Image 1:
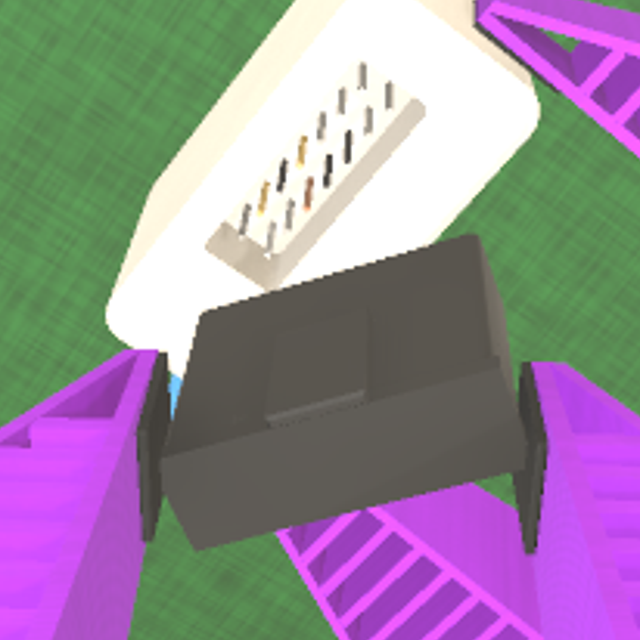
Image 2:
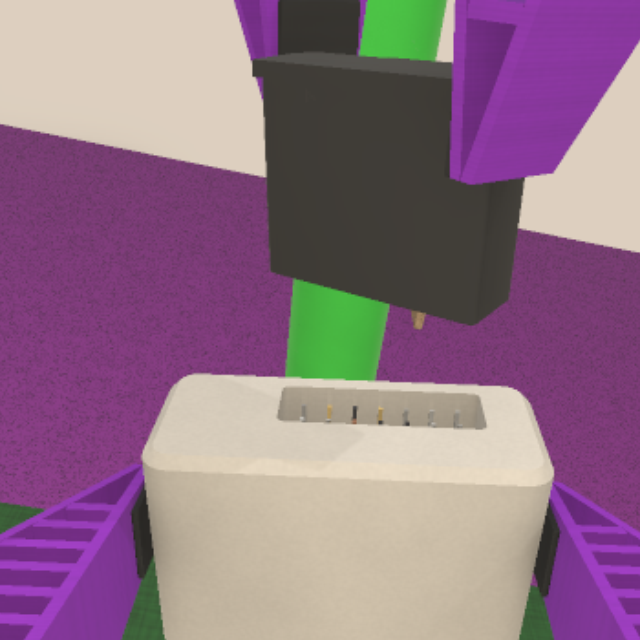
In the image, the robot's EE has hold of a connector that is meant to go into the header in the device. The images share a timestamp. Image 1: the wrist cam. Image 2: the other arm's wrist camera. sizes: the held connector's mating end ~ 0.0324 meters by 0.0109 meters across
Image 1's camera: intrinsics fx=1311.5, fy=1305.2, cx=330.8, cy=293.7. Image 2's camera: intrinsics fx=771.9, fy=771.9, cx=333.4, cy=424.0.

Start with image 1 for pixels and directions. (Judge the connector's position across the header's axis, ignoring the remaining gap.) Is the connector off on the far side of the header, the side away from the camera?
Yes
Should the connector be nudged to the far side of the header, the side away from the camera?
No
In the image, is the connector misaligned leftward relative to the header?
No
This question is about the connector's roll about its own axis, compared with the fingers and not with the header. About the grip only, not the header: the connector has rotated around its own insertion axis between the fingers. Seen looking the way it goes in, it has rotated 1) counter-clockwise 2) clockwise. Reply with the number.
1
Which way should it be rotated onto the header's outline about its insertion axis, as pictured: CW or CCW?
CCW
